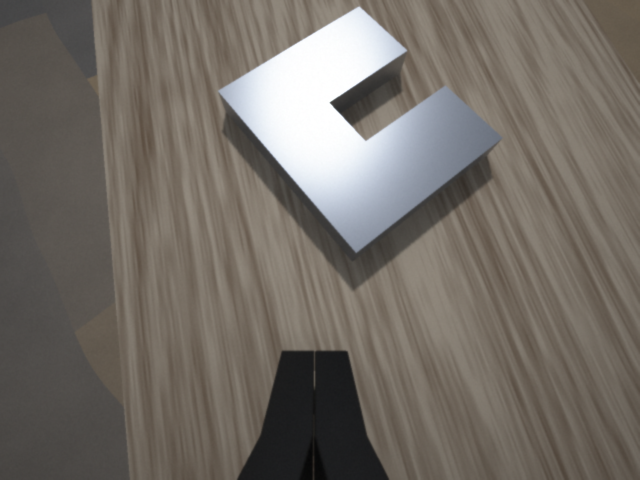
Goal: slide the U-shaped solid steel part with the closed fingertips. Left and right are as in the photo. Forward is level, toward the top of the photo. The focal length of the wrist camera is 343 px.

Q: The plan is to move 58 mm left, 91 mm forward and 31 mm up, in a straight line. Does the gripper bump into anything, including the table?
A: No

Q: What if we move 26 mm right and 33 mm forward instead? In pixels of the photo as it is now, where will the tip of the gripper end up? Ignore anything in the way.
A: (395, 262)
